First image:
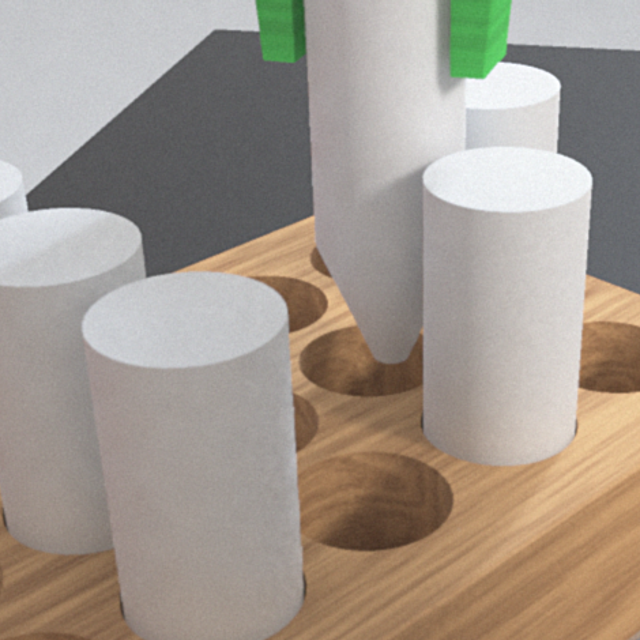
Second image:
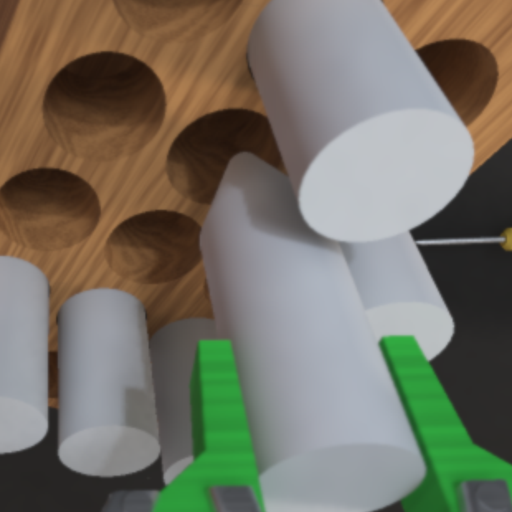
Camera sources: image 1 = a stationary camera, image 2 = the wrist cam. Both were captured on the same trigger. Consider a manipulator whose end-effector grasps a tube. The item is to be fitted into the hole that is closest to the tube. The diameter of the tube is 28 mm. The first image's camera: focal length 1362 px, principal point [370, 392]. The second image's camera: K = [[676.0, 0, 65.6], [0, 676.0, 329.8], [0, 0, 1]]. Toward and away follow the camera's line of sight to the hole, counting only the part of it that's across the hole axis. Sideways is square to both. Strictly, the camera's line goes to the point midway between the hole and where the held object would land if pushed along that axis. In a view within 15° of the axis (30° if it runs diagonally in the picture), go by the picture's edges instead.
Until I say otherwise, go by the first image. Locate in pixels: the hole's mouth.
[370, 359]

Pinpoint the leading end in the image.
[391, 354]

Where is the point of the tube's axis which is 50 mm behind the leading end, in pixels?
[387, 112]

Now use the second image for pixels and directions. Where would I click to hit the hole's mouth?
[223, 159]

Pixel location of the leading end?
[242, 163]

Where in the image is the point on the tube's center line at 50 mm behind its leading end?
[286, 316]

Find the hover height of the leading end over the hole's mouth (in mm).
1.8 mm

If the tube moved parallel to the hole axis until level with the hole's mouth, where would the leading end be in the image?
[241, 159]

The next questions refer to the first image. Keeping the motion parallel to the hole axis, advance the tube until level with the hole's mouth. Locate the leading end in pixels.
[391, 362]

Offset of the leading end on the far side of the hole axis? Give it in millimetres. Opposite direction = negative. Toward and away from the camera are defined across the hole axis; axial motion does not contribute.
-1.6

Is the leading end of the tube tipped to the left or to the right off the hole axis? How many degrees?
0°

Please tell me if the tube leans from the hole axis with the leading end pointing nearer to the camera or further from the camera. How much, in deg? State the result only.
0°

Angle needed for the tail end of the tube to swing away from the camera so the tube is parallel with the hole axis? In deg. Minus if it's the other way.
0

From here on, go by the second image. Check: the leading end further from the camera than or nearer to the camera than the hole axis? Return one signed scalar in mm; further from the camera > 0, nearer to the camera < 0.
1.7

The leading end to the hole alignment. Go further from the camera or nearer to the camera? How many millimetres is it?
Nearer, 1.7 mm
